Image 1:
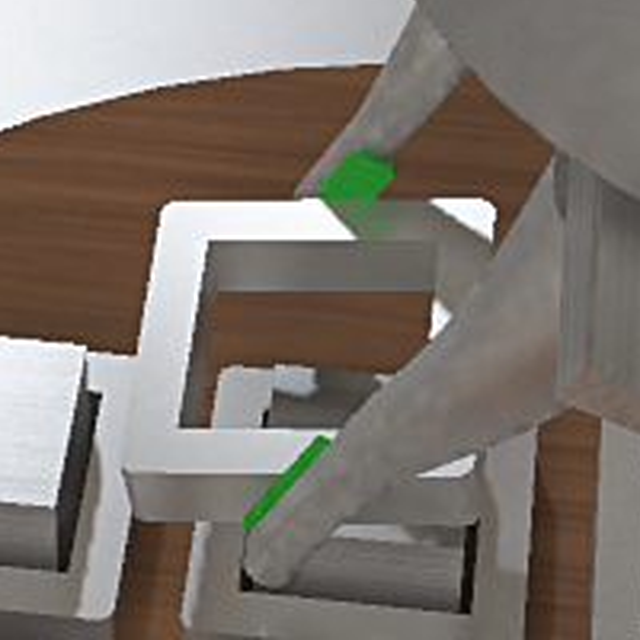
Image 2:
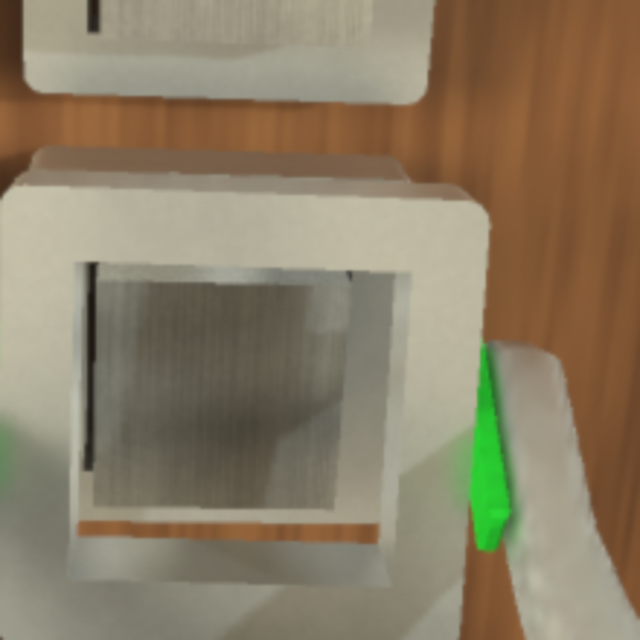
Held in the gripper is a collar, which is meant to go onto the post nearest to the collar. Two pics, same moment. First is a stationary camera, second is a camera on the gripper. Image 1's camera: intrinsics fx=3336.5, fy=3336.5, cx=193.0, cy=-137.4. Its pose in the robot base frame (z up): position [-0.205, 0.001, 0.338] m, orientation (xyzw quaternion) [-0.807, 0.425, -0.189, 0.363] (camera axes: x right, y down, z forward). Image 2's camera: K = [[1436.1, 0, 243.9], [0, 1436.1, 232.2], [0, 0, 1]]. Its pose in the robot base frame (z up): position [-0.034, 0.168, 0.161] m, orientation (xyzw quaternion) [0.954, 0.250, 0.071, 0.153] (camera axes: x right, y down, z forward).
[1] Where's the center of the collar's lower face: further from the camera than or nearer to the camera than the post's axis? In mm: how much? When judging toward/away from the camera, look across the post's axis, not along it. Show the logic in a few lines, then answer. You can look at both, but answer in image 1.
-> Image 1: leading end at [321, 383], post at [367, 454]
Image 2: leading end at [234, 395], post at [219, 398]
Let g be the gap along the axis, d the offset away from image 1's camera, and s the offset to the right in image 1
s ≈ -5.5 mm
In image 1 it looks 7.4 mm out along the axis: 0.62 g + 0.78 d + 0.01 s = 7.4
In image 2 it looks 1.3 mm across the axis (right is positive): 1.0 d - 0.07 s = 1.3
Solving: g = 10.9 mm, d = 0.9 mm
So: further, 0.9 mm
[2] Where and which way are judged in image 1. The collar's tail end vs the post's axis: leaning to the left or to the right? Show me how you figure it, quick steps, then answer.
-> Leading end at [321, 383]
10 mm back along its center line: [309, 326]
If it were straight, that would be at [323, 324]
The difference has a component of 13.3 px to the left
At about 9.21 px/mm, that's 13.3 / 9.21 = 1.4 mm
Its tail end leans asin(1.4 / 10) = 8° that way, so its leading end points to the right
So: left
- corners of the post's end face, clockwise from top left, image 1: [276, 364], [477, 384], [463, 549], [252, 527]
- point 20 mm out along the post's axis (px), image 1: [373, 338]
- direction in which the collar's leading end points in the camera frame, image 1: [0.15, 0.73, 0.67]
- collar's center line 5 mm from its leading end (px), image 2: [236, 413]
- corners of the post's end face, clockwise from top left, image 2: [96, 280], [351, 286], [334, 509], [93, 507]
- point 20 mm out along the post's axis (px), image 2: [229, 507]
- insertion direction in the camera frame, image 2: [-0.06, -0.33, 0.94]
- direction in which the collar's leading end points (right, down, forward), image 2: [-0.03, -0.19, 0.98]
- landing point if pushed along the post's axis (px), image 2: [228, 344]
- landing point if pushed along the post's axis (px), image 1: [318, 445]
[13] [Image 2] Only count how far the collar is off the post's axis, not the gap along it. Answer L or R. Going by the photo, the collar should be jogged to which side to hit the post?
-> L
